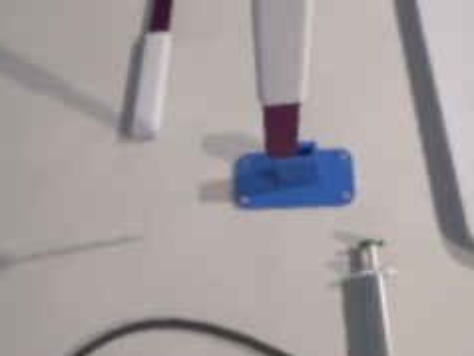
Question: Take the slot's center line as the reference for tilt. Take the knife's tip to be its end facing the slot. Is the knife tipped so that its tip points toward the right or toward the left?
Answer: Its tip points toward the left.
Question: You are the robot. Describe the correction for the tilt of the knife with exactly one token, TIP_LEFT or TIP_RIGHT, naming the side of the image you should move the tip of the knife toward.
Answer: TIP_RIGHT
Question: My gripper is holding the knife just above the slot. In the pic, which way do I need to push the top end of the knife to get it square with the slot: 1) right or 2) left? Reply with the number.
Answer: 2
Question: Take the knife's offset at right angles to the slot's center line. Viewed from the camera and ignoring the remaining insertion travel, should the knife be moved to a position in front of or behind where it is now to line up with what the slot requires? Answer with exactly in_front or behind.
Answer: behind
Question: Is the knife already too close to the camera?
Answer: Yes
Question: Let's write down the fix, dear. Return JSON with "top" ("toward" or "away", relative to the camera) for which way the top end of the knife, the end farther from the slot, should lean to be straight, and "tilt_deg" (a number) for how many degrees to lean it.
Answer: {"top": "toward", "tilt_deg": 2}
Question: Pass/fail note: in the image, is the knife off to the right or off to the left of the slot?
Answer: Off to the left
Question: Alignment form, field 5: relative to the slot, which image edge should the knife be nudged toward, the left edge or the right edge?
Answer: Right edge
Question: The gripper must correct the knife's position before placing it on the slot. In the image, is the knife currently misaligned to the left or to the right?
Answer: To the left
